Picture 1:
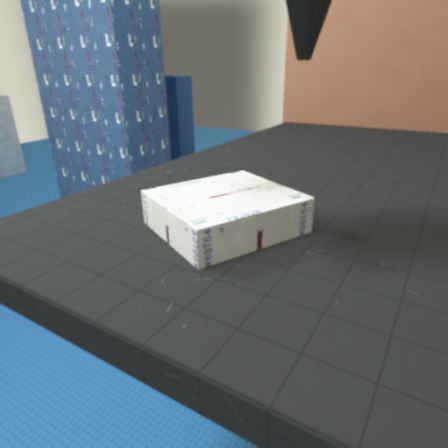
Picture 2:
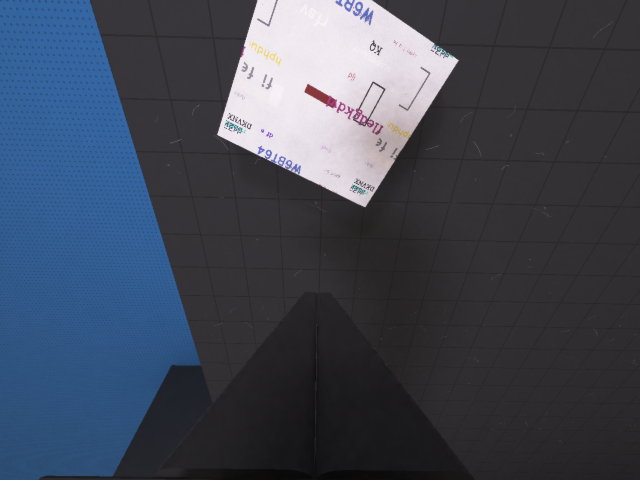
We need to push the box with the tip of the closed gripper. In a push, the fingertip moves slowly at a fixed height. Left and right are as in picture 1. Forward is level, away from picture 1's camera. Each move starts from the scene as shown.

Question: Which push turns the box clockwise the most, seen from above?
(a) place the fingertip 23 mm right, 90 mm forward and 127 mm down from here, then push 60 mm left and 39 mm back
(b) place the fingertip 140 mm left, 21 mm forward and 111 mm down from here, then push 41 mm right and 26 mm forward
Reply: (b)
